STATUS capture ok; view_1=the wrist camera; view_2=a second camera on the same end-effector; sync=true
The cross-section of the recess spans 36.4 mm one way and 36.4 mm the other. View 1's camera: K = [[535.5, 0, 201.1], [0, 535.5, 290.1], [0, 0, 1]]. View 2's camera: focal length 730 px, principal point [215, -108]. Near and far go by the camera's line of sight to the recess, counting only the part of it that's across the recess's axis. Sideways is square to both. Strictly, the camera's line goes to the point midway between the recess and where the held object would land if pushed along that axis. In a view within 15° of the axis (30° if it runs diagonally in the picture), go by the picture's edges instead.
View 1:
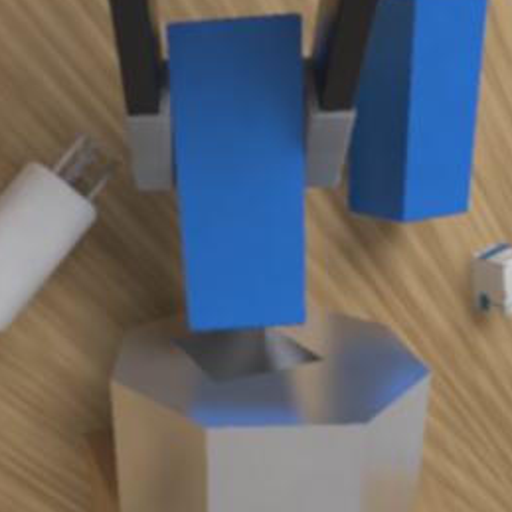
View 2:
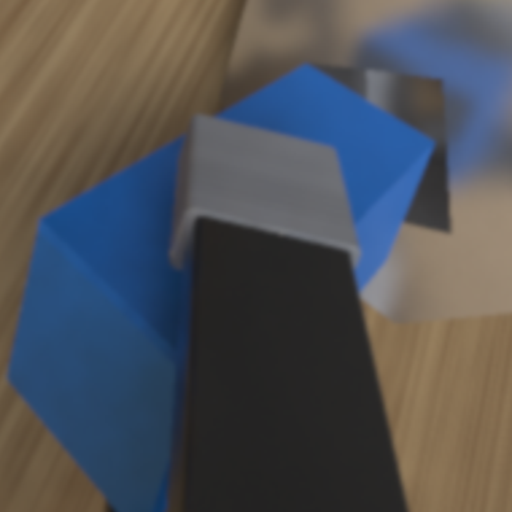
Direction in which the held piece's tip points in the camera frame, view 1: [0.07, 0.95, 0.29]
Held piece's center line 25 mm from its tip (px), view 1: [240, 232]
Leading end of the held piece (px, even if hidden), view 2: [347, 158]

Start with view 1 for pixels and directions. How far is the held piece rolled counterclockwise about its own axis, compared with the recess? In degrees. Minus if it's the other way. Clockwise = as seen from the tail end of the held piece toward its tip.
-24.1
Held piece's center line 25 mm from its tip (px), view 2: [290, 206]
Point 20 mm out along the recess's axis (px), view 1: [243, 288]
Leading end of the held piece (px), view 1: [244, 310]
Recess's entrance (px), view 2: [373, 143]
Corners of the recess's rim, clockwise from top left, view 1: [170, 338], [265, 322], [324, 359], [215, 383]
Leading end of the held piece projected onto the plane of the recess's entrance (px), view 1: [244, 347]
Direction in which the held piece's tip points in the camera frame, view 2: [0.61, -0.11, 0.79]

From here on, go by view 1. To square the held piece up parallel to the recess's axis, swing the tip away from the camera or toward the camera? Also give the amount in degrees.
Toward, 0.3°
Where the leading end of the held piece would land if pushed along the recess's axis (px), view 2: [370, 140]
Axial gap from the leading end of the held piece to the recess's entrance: 13 mm

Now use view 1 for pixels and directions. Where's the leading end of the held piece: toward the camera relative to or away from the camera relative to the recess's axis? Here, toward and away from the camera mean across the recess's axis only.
Away
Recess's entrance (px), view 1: [243, 348]
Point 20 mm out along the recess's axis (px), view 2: [336, 173]

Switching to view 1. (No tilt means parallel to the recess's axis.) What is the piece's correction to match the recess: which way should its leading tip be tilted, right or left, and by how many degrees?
Left, 2.9 degrees

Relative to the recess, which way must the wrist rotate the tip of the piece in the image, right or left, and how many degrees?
Left, 2.9 degrees
